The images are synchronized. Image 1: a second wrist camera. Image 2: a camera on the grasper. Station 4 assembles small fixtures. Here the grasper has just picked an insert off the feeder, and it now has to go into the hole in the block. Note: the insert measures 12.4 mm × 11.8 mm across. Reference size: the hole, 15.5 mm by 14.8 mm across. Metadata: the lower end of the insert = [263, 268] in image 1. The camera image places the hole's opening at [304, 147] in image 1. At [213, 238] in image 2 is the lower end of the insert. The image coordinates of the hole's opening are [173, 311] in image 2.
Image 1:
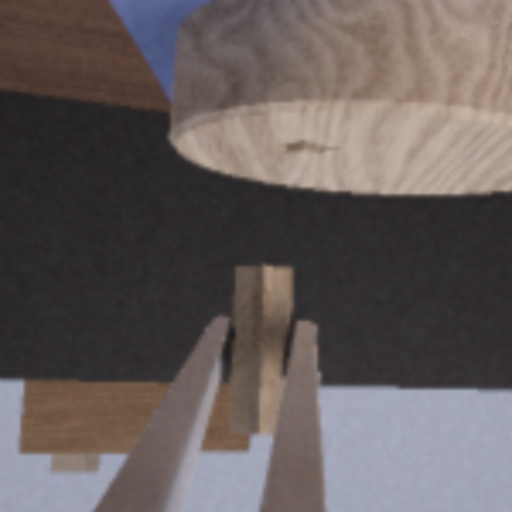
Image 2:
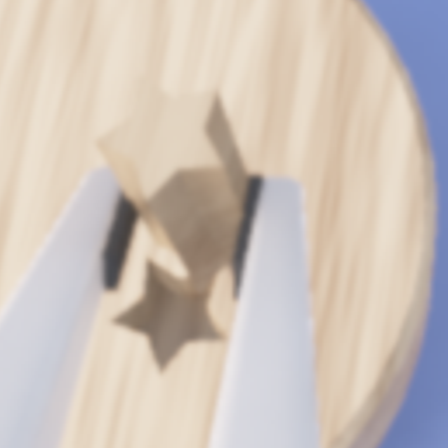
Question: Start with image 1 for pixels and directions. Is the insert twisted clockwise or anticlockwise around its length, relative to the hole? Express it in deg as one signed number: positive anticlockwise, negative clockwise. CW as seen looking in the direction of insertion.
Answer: -3.6
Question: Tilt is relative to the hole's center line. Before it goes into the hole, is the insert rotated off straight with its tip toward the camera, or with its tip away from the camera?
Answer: It's rotated with its tip away from the camera.
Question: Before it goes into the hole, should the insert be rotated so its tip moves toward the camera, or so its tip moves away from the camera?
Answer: It should be rotated so its tip moves toward the camera.
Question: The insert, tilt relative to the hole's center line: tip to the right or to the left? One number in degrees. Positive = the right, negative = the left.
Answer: -1.5
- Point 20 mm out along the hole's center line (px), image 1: [299, 236]
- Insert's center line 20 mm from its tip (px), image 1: [260, 359]
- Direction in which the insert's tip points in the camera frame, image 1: [0.03, -0.99, 0.15]
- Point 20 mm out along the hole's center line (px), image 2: [154, 260]
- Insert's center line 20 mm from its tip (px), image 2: [188, 184]
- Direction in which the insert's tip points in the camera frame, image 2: [0.07, 0.39, 0.92]
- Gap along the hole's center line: 27 mm
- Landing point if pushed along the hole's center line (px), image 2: [232, 310]
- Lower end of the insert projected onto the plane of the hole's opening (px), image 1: [271, 146]
